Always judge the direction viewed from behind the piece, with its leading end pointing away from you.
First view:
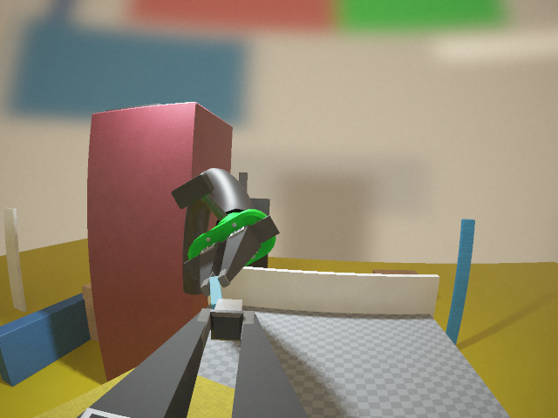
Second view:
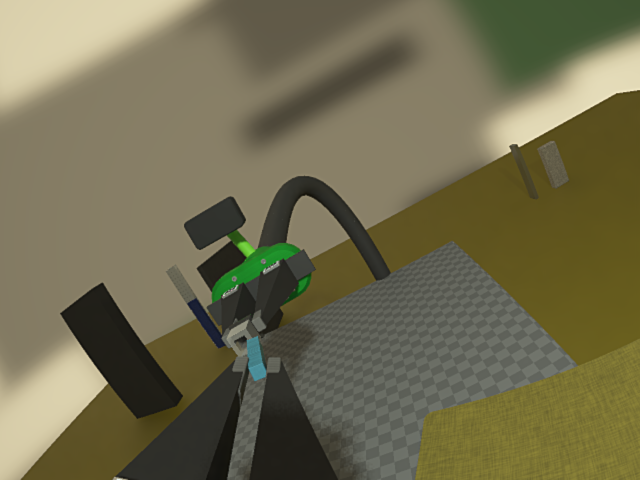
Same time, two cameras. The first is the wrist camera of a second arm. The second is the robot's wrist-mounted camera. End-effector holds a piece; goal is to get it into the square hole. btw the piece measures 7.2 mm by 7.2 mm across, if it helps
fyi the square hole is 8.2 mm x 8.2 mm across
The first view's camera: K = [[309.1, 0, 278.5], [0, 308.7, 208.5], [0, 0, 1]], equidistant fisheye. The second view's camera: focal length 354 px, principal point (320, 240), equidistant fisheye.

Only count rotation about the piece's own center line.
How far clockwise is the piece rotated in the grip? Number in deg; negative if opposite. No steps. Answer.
-21.8
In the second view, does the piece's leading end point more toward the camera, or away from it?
Away
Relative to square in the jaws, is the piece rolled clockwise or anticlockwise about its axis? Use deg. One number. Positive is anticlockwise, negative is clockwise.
21.8
